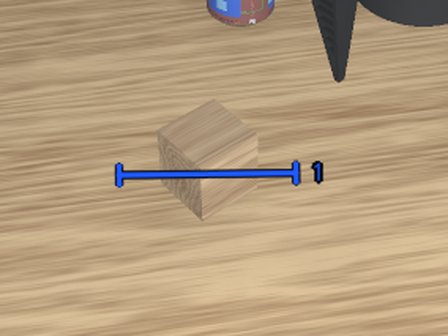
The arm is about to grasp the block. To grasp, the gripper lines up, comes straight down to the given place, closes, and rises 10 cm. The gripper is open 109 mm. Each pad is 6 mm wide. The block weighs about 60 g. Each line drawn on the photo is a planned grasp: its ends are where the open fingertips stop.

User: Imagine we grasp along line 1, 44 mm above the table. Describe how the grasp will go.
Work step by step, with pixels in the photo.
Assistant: Open fingertips: (119, 175) and (296, 172)
Way in: clear.
The fingers overlap it by 5 mm from their tips.
They meet a corner or a slope.
That's too steep for friction to hold.
Answer: It slips out as the fingers close.
